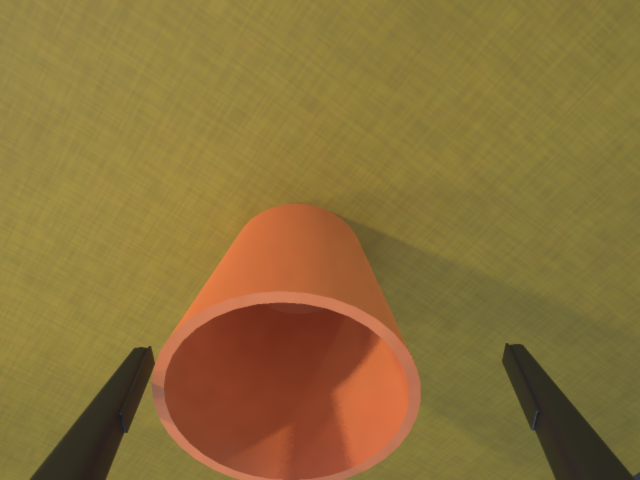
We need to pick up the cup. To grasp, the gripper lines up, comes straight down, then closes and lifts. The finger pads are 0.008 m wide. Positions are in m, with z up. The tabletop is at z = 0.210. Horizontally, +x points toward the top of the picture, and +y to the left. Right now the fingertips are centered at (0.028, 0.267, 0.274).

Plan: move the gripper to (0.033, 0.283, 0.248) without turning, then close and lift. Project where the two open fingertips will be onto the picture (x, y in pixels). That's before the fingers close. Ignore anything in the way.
(126, 292) and (438, 289)

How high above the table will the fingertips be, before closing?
0.038 m

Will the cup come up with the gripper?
Yes.
